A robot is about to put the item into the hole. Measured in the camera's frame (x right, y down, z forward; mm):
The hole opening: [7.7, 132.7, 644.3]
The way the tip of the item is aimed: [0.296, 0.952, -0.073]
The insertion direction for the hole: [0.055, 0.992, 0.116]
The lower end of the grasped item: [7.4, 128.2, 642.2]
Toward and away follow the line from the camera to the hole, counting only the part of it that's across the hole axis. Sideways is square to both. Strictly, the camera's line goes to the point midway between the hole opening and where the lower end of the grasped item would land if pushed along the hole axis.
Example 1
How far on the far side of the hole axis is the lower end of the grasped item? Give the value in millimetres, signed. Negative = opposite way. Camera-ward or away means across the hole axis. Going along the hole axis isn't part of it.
-1.6

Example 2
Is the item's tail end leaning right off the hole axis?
No

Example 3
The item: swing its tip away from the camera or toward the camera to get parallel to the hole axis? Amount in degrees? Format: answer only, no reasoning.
Away, 11°
